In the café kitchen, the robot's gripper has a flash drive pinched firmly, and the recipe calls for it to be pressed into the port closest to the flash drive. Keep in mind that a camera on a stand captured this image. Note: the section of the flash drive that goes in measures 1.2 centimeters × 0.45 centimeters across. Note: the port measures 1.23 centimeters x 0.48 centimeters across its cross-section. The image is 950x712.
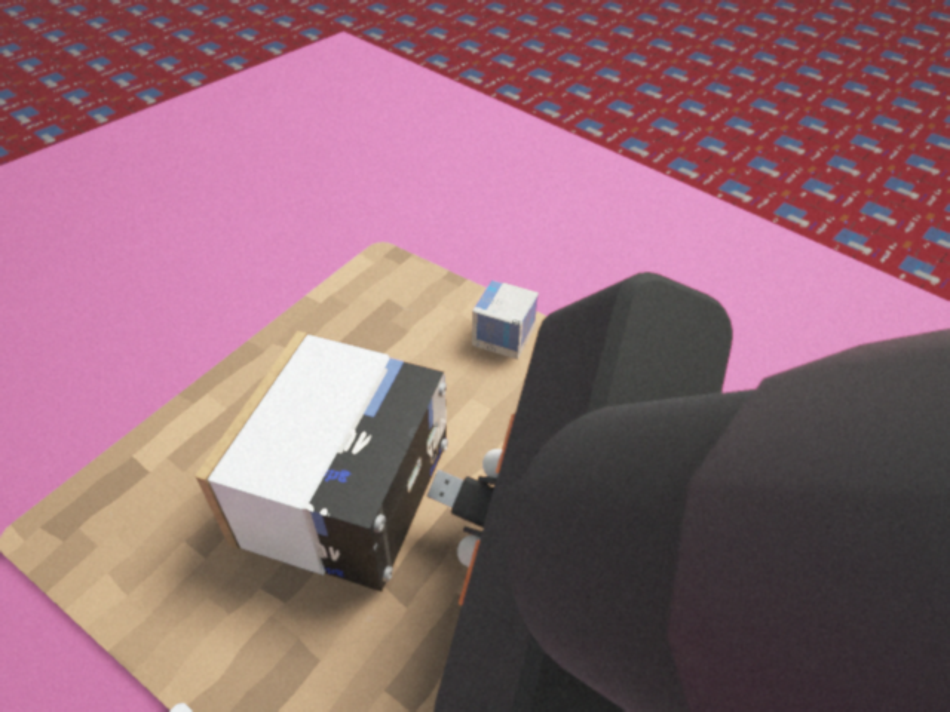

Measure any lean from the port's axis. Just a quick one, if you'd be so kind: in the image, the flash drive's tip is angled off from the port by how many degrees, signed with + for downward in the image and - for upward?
-7°
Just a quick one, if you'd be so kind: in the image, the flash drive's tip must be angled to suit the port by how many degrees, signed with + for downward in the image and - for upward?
+7°
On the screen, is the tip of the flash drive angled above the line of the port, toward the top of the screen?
Yes
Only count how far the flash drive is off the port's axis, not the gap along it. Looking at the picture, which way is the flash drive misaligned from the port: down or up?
Down
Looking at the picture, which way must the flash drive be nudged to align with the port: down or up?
Up
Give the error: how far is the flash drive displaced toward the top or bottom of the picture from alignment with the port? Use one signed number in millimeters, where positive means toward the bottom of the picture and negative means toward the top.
+1.3 mm
